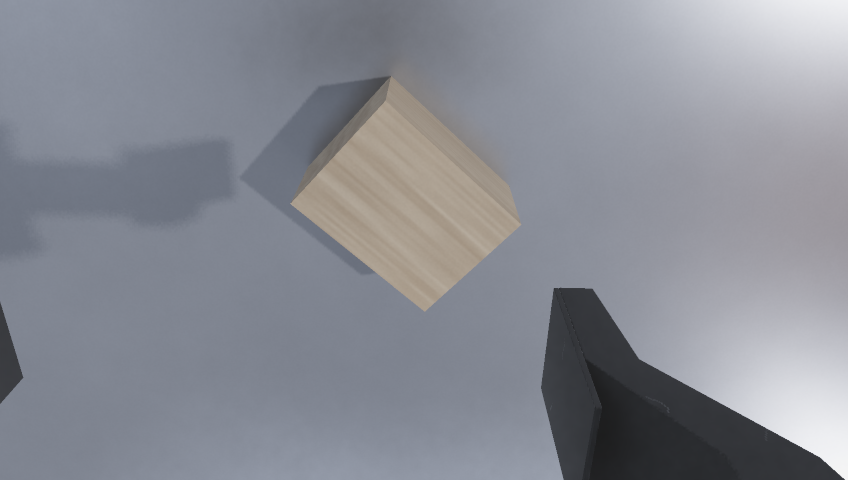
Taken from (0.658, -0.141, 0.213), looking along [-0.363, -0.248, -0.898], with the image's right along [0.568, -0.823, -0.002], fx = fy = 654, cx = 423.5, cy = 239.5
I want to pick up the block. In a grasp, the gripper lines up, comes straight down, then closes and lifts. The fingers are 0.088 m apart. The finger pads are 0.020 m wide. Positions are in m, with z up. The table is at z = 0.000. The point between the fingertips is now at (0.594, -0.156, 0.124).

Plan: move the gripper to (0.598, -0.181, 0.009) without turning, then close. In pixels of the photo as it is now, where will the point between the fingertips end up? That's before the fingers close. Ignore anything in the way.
(422, 165)

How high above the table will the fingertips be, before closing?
0.009 m

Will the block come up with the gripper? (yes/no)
yes

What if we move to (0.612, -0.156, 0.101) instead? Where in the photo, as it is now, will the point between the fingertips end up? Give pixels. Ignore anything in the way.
(352, 194)

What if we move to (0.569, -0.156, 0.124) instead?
(210, 430)
